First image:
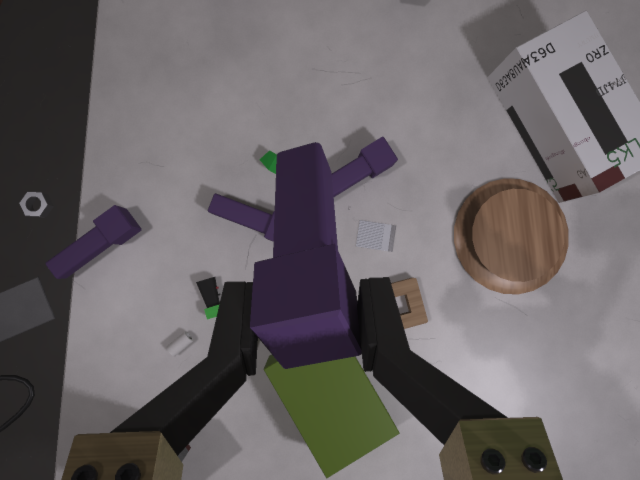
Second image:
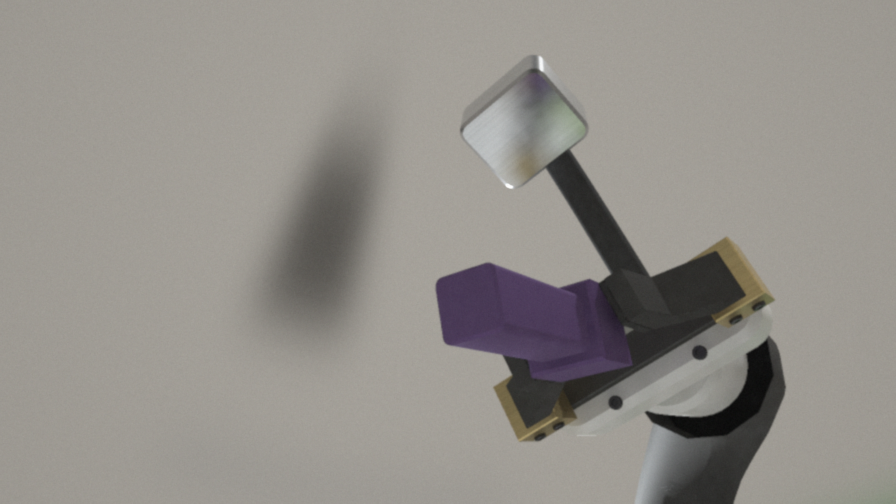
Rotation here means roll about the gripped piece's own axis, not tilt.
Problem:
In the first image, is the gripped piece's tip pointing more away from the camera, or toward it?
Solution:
away
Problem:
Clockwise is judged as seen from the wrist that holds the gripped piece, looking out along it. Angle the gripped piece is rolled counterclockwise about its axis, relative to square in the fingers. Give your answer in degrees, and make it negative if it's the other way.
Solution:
17.5
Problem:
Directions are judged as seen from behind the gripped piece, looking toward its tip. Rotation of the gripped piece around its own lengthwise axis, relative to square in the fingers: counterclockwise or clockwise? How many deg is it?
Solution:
counterclockwise, 17.5 degrees
